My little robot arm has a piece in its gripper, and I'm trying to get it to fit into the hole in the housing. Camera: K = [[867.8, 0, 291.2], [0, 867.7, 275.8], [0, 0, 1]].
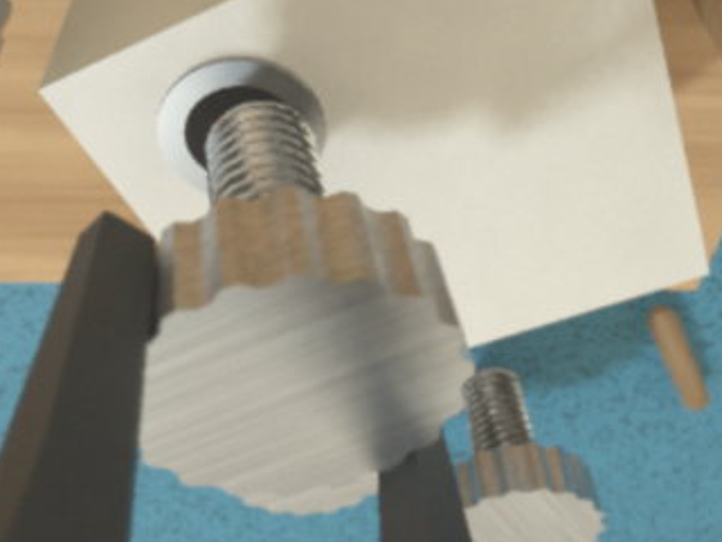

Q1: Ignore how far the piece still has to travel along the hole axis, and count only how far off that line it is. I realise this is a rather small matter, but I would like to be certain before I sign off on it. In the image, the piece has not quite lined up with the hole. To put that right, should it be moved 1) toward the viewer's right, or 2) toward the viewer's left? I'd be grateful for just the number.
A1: 2

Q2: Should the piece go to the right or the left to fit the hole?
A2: It should go to the left.

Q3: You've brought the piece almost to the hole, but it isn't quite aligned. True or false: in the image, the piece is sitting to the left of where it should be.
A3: False

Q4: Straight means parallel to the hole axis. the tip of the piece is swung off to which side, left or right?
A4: left
